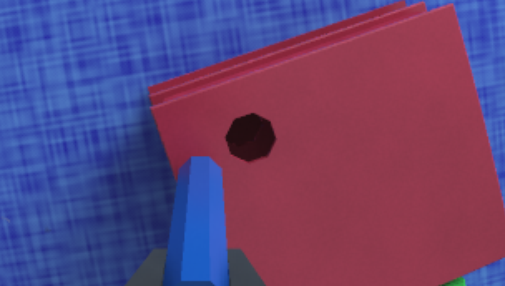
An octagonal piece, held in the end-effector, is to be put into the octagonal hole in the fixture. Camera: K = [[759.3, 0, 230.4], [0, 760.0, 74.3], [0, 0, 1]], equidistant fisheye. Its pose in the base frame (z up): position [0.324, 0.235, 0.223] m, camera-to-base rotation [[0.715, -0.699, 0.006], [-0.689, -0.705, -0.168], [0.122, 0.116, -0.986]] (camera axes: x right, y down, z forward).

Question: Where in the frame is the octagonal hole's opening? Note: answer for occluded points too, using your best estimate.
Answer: (250, 138)

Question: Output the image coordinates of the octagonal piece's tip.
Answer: (200, 177)

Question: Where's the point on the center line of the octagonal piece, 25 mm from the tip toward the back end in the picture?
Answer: (199, 208)

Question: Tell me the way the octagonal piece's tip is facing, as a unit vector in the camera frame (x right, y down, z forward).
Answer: [-0.03, -0.14, 0.99]

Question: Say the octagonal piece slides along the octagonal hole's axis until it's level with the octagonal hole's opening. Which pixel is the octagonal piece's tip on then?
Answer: (199, 174)

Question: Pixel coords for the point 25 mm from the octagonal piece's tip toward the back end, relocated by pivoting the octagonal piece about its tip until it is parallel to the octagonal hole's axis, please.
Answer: (210, 205)

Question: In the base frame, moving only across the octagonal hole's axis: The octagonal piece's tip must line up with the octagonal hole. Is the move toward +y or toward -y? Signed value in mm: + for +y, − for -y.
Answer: -2.5

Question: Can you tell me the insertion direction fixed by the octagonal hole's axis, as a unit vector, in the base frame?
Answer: [0.00, 0.00, -1.00]

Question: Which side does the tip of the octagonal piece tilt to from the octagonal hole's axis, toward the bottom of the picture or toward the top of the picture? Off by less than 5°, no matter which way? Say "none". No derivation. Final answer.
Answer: none

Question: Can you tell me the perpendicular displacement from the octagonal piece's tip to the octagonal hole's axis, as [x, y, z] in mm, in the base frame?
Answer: [15.5, -2.5, 0.0]

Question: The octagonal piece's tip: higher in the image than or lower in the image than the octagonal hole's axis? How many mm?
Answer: 8.9 mm lower

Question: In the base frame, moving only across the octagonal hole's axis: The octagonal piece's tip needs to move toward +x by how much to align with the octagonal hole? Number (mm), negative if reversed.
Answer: 15.5

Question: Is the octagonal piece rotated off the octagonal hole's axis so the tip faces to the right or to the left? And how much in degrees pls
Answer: 5° right

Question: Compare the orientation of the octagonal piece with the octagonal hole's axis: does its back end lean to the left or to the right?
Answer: left

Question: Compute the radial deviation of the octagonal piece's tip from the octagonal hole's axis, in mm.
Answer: 15.7
